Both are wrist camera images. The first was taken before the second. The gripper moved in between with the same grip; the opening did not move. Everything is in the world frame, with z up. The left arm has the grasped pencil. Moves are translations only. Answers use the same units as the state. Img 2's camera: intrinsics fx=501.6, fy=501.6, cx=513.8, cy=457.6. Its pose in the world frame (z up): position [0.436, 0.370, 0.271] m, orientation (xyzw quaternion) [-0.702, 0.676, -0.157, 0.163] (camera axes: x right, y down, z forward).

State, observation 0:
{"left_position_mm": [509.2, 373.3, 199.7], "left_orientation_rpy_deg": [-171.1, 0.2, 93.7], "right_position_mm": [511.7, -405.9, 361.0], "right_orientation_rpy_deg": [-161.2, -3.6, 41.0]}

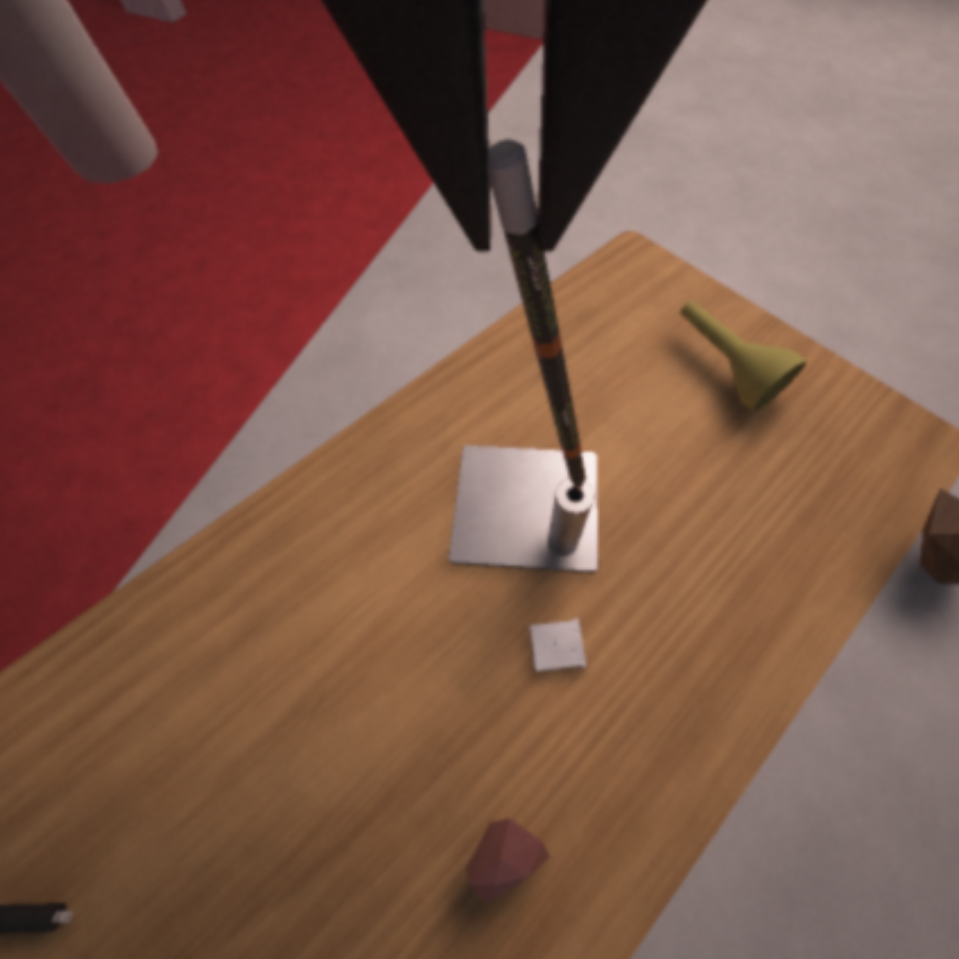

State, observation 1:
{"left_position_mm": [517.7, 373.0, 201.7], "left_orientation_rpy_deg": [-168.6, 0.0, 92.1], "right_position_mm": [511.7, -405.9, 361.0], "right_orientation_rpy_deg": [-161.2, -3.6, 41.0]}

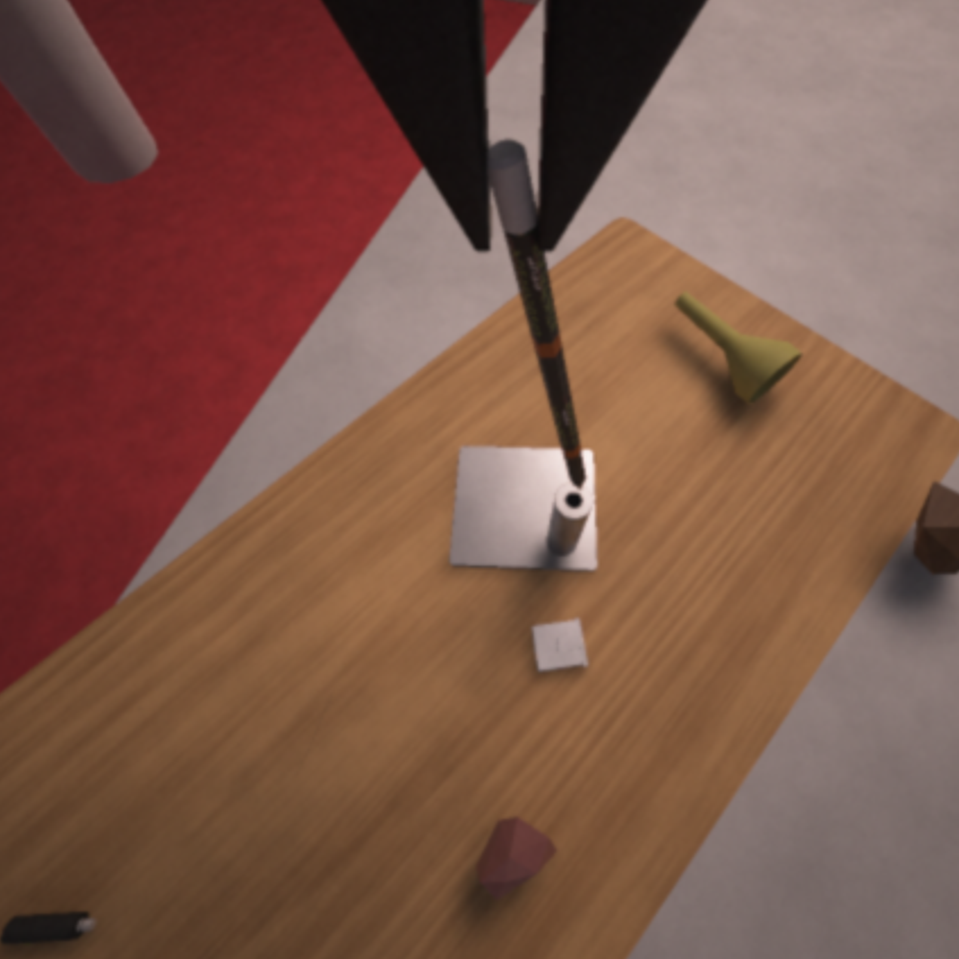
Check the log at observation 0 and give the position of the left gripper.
[509.2, 373.3, 199.7]
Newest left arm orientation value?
[-168.6, 0.0, 92.1]
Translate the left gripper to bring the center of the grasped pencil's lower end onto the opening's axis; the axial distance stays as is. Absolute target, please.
[517.2, 374.7, 201.7]
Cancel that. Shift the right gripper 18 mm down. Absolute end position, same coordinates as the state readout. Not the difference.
[511.7, -405.9, 343.0]
